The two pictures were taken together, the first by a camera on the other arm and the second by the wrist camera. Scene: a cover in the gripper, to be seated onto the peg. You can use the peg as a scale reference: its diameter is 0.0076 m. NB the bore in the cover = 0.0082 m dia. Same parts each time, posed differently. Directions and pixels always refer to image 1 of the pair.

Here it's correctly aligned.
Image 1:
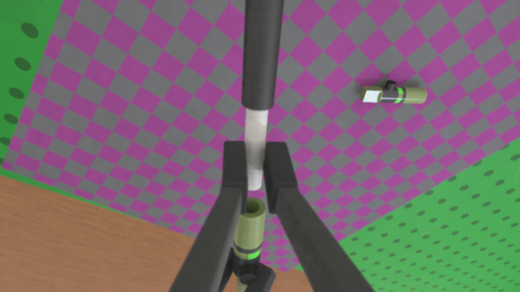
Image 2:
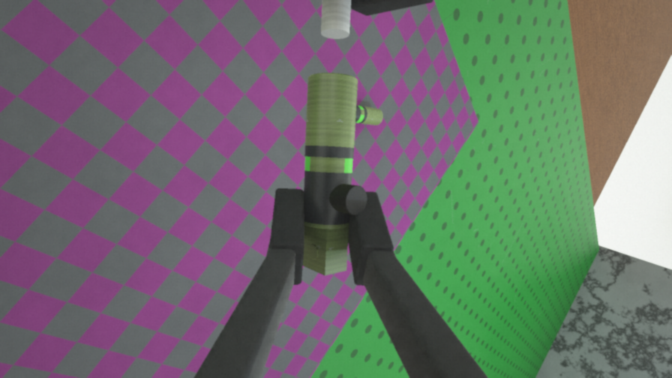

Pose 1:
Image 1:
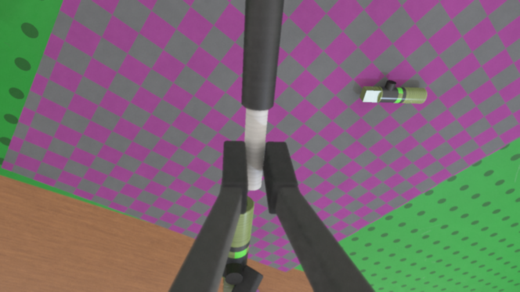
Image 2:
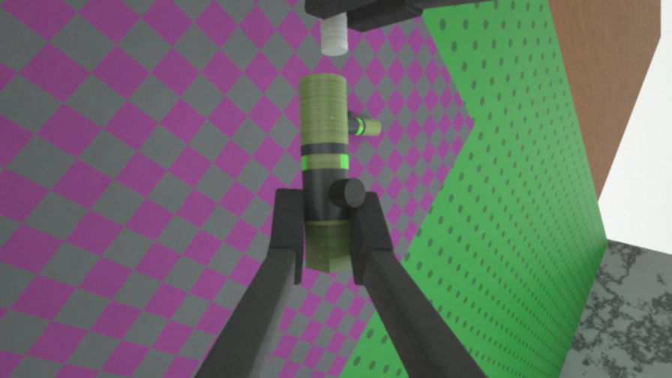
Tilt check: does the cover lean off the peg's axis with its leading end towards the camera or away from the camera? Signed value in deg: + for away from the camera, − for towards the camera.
3
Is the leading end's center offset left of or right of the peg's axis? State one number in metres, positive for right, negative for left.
-0.0051
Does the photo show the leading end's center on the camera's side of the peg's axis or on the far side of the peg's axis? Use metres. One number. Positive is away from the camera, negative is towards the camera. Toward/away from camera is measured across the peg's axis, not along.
-0.0006
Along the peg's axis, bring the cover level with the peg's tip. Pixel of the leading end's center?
(239, 184)
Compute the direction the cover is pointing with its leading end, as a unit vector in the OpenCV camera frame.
[0.10, -0.90, -0.43]
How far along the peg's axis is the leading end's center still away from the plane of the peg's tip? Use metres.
0.0093 m

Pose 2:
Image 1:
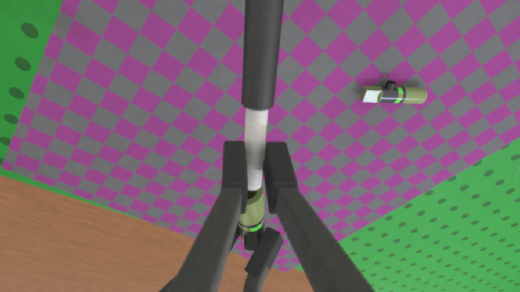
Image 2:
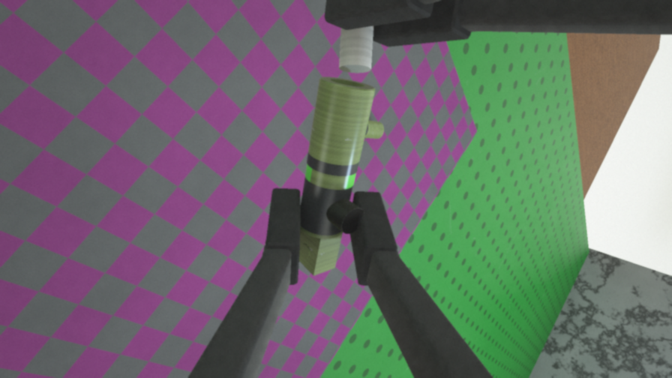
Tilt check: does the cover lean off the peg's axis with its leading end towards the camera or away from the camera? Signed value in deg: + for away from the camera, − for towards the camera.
-20
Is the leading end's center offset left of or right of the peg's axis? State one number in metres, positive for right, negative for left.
-0.0018
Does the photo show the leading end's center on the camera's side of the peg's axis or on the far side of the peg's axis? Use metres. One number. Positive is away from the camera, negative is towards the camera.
0.0003
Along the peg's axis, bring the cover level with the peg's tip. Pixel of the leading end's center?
(247, 183)
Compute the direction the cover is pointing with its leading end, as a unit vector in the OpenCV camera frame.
[-0.04, -0.66, -0.75]
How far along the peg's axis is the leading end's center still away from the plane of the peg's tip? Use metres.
0.0035 m

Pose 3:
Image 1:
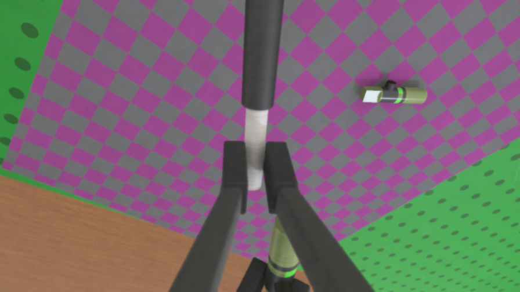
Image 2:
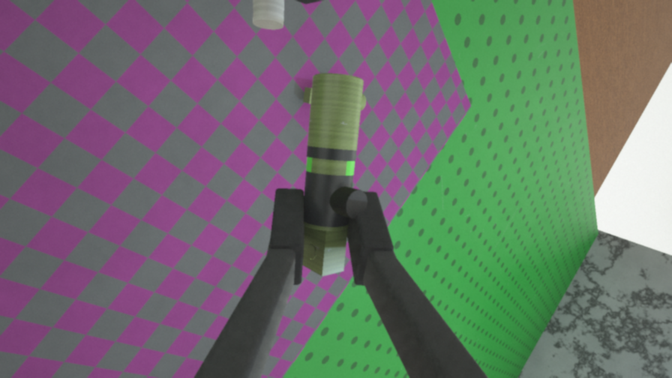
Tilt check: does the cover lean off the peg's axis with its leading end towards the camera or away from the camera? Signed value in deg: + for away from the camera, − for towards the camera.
-1
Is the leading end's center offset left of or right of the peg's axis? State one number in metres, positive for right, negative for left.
0.0174
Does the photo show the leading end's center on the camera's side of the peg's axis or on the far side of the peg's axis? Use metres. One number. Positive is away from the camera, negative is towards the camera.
-0.0064
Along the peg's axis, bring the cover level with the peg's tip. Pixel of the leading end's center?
(295, 200)
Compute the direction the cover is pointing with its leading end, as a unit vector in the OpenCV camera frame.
[0.10, -0.86, -0.49]
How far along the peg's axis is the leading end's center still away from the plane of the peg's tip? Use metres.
0.0116 m
